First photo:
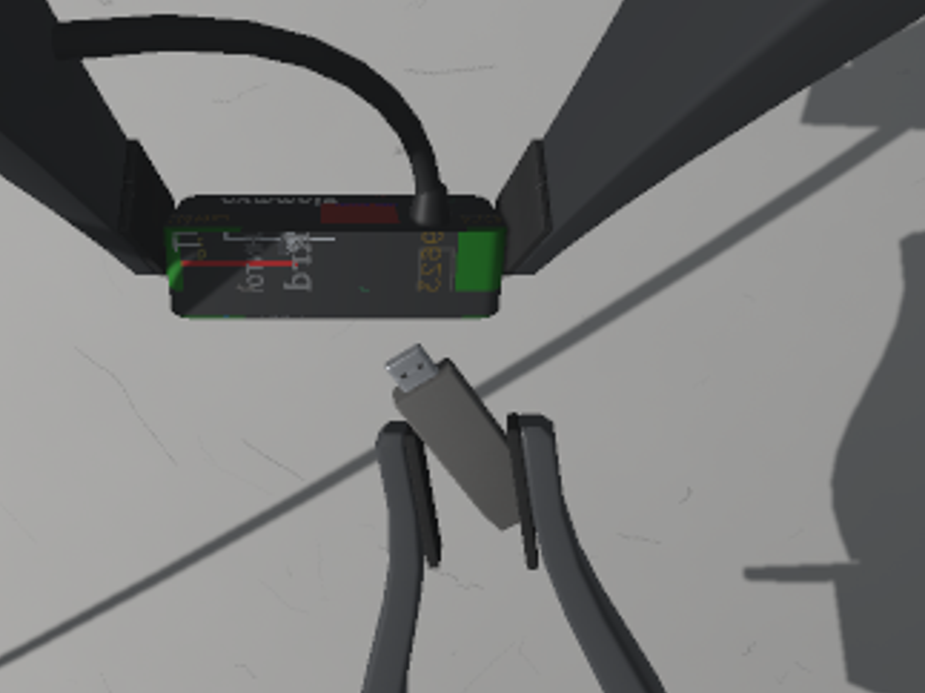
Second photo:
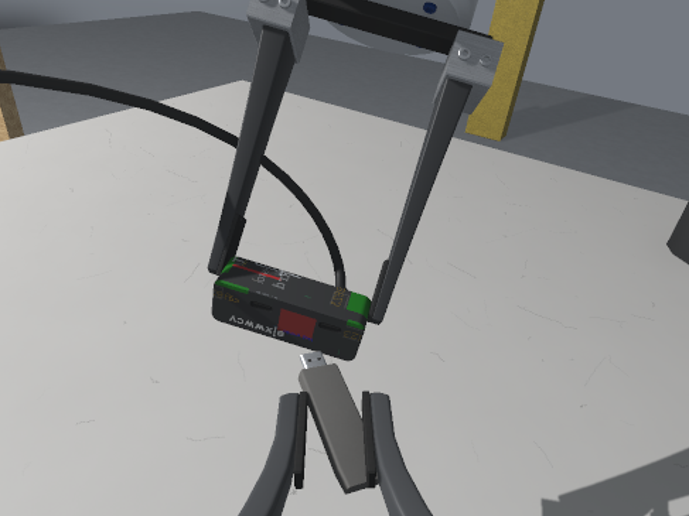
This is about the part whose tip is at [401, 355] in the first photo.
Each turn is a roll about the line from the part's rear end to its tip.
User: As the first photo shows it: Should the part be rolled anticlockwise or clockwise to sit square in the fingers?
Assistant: Clockwise
